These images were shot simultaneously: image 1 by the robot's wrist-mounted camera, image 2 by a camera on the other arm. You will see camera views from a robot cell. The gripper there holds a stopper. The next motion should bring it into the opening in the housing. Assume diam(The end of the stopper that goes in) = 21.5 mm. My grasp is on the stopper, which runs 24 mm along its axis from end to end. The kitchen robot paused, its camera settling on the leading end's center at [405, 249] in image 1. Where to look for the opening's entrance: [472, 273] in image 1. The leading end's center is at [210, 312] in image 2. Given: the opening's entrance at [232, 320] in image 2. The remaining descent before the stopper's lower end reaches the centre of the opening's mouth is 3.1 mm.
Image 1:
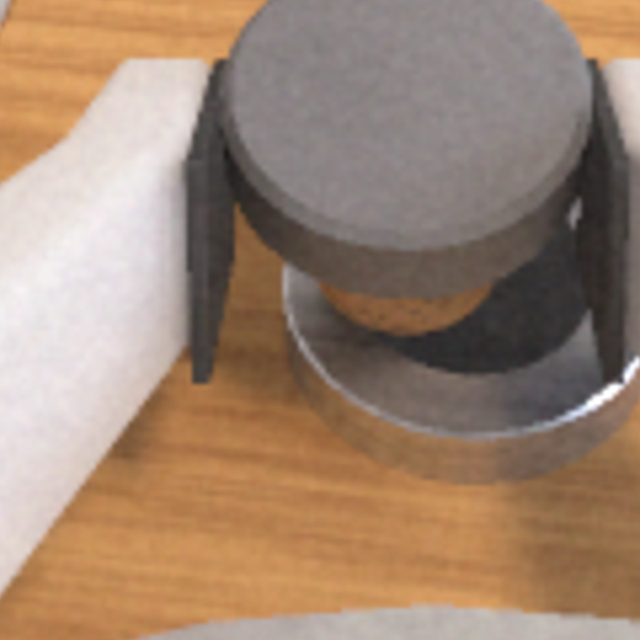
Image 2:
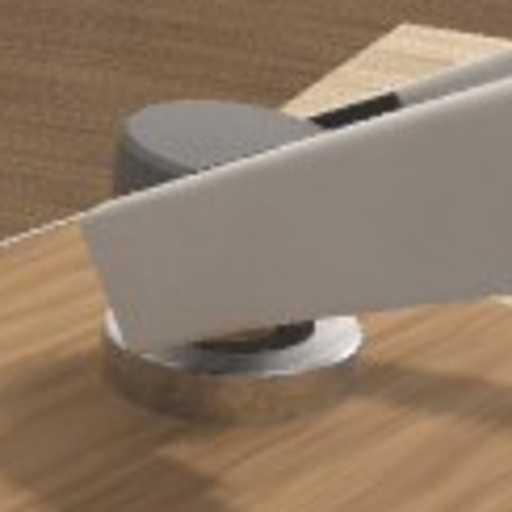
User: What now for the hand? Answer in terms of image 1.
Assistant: Tilt the stopper's top 6° farther from the camera, pivoting on its leading end. Move the stopper 6.1 mm right. Then guide it straight in.
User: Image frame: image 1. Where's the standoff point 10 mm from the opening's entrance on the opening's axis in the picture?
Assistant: [475, 201]
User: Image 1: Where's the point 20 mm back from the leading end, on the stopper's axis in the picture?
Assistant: [406, 114]
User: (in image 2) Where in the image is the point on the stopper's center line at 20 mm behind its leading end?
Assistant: [234, 169]
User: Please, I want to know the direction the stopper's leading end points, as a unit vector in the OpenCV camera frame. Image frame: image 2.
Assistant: [-0.20, 0.80, 0.56]
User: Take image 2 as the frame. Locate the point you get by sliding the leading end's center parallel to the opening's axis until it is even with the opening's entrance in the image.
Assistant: [208, 334]
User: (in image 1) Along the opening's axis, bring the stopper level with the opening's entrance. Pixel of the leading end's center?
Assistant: [405, 271]
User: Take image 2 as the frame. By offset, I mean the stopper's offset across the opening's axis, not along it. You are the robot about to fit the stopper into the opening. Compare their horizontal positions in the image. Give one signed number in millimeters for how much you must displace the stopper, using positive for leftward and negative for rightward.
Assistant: -3.0 mm
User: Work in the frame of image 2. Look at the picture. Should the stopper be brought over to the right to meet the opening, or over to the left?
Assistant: right
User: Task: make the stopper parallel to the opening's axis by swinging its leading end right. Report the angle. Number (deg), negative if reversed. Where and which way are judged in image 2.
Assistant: 5
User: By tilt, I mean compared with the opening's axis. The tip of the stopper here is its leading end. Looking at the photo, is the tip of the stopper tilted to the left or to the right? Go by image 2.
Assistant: To the left.
